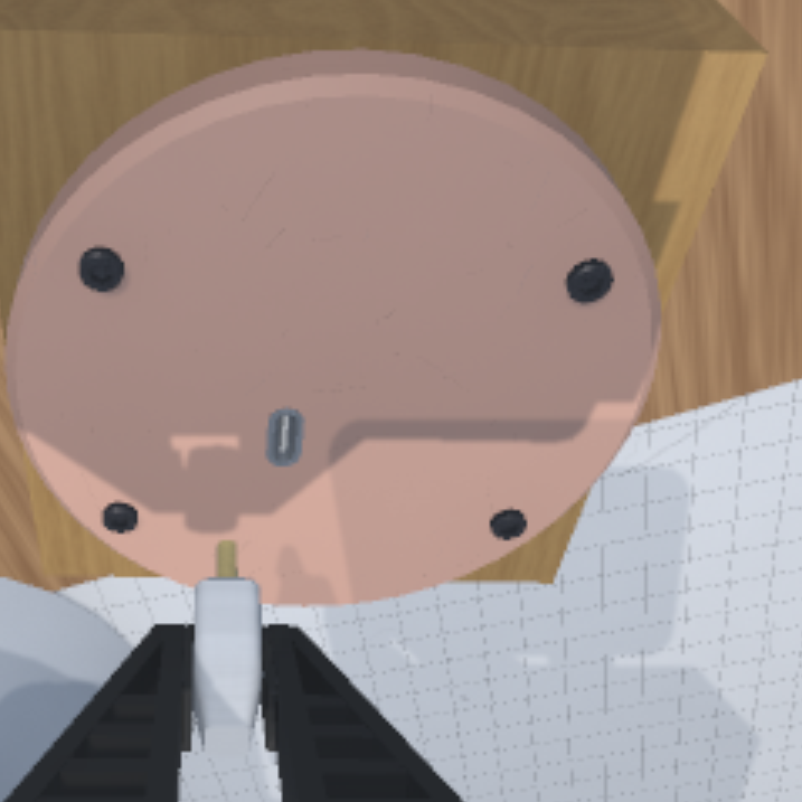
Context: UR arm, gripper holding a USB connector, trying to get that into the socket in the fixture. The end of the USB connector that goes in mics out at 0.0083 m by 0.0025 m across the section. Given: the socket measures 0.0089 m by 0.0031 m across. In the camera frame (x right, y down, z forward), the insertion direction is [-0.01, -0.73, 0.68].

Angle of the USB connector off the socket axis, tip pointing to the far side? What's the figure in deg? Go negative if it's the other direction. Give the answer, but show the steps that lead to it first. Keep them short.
If it were straight, the USB connector would be seen about 48° from end-on
It's seen about 57° from end-on
Its rear end leans 57 - 48 = 9° to the far side, so its tip points to the near side
Answer: -9
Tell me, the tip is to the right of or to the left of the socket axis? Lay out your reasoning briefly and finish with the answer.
Tip at [226, 556], socket at [284, 438]
Gap along the axis ≈ 22.8 mm
Pushed straight in, it lands at [226, 439]
Its miss has a component of 58.4 px left
Scale that way ≈ 6.99 px/mm
Offset = 58.4 / 6.99 = 8.4 mm
Answer: Left
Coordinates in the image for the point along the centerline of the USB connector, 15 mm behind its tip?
[226, 662]
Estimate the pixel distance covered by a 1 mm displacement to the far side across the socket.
5.3
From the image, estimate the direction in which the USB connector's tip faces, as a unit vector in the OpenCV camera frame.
[-0.01, -0.83, 0.56]
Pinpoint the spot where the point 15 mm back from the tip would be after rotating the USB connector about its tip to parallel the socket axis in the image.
[226, 651]
